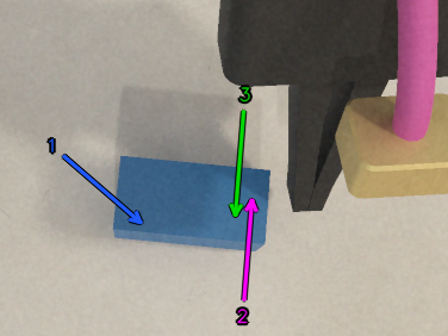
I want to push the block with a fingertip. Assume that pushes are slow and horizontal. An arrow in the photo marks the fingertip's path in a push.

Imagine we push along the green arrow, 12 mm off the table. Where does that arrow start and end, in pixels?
From [243, 111] to [235, 214]

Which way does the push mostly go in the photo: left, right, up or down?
down

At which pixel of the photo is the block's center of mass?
[190, 205]

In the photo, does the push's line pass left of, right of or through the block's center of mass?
Right of it

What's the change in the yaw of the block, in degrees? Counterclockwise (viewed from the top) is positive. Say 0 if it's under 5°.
-33
